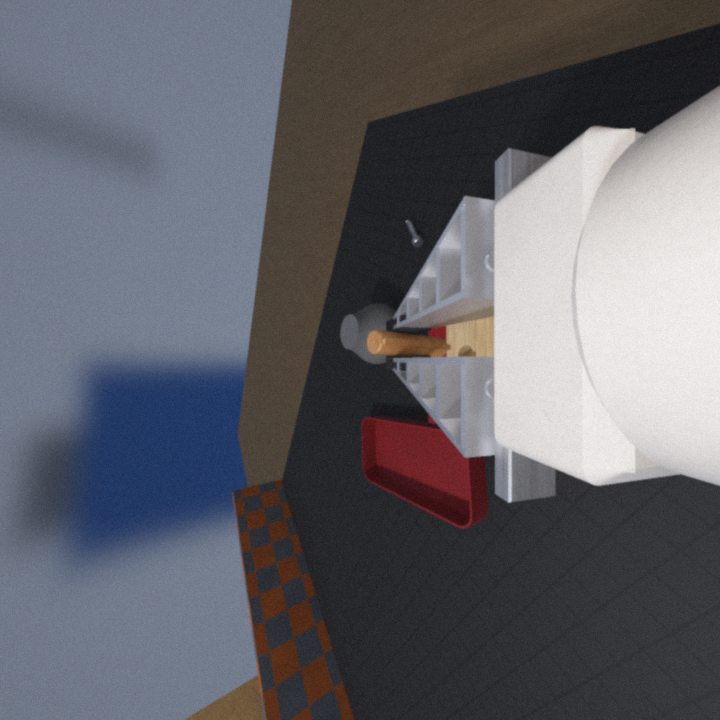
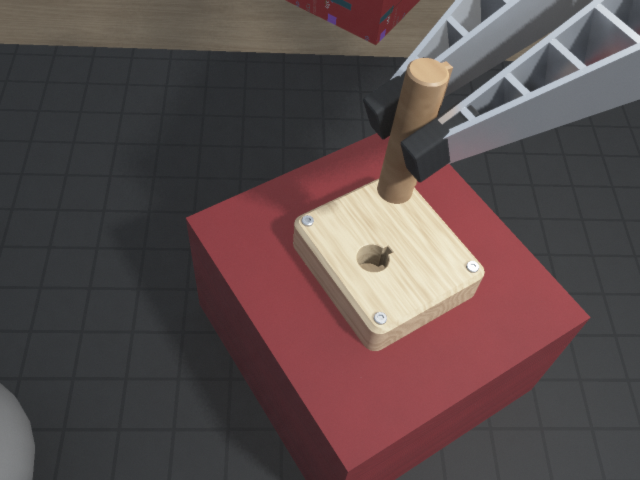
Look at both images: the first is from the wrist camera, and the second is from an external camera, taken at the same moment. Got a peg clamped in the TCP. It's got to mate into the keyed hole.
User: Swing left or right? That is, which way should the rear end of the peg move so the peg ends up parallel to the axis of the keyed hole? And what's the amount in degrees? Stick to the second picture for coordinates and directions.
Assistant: 1° left
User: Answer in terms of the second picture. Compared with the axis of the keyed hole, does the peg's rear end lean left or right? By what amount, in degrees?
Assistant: 1° right
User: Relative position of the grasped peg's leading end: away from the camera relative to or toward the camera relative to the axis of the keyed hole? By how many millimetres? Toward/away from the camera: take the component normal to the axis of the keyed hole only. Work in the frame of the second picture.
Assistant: 7.0 mm away
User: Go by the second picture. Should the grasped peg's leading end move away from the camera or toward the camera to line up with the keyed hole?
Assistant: toward
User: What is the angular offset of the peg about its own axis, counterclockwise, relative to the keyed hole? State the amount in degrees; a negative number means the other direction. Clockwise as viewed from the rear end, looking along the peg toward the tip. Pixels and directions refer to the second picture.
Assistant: -1
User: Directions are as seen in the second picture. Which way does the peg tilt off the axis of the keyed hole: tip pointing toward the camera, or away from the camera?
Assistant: toward
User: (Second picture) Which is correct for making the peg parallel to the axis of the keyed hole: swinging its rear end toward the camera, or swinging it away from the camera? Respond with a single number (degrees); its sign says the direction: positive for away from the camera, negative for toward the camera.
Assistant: -3
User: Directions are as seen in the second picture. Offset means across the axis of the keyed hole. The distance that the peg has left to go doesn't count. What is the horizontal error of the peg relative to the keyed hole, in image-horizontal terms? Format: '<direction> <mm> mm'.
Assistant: right 2.1 mm
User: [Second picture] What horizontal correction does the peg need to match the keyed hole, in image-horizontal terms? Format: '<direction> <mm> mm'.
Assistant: left 2.1 mm
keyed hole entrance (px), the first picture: [465, 354]
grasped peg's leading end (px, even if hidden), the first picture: [439, 347]
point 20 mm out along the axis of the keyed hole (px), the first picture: [448, 353]
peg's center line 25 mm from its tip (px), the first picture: [414, 345]
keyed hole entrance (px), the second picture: [372, 257]
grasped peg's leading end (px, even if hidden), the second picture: [394, 191]
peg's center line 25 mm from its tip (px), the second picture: [407, 145]
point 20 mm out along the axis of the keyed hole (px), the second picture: [379, 230]
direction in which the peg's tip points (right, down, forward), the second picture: [-0.10, 0.59, 0.80]
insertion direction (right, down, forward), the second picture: [-0.06, 0.56, 0.83]
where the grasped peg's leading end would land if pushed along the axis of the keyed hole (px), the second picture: [380, 245]
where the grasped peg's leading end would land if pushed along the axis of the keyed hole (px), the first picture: [472, 349]
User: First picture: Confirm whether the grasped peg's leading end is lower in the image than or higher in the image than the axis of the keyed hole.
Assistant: higher
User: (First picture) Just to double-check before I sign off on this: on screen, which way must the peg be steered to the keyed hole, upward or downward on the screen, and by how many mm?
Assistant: Downward, 3.8 mm
